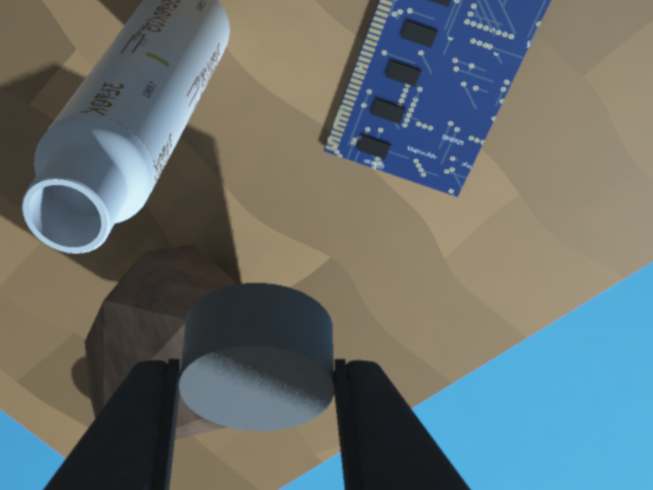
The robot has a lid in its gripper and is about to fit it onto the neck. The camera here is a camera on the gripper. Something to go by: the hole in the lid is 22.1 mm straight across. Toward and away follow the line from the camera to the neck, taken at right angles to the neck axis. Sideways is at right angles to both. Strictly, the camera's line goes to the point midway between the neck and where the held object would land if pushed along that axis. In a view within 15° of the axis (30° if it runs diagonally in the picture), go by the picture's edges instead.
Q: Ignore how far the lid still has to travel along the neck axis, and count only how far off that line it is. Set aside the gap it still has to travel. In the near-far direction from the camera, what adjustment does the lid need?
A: Move it farther from the camera.

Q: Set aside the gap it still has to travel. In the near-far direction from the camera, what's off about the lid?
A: It's too near the camera.

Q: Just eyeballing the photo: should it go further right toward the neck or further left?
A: It should go further left.

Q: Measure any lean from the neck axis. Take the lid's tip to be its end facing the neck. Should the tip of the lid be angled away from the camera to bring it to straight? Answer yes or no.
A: yes

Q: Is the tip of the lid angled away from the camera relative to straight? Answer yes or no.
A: no

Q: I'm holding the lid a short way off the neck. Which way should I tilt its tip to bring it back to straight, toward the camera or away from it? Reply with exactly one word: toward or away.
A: away

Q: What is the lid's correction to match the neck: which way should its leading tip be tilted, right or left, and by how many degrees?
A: Right, 14 degrees

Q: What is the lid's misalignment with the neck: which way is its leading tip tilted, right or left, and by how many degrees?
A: Left, 14 degrees

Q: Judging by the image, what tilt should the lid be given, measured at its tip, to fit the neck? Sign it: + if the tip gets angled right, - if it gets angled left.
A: 14°
